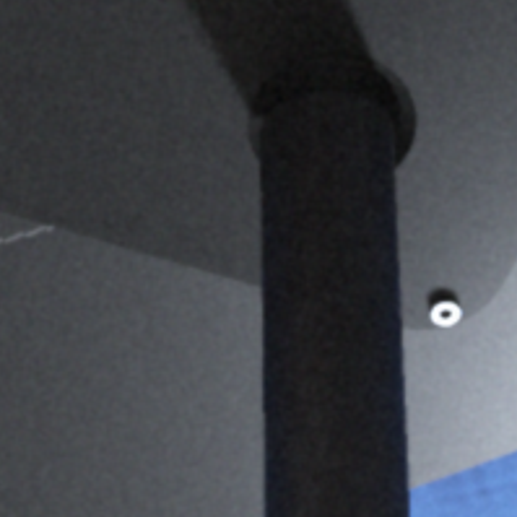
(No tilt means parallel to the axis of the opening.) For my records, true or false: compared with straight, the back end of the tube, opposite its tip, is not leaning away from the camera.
False
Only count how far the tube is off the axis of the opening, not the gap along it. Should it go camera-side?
No.
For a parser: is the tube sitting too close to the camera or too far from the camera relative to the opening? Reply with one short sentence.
It is too close to the camera.
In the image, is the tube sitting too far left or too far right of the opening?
Left
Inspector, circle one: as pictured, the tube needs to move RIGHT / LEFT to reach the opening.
Right
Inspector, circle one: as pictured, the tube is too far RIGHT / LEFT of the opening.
Left
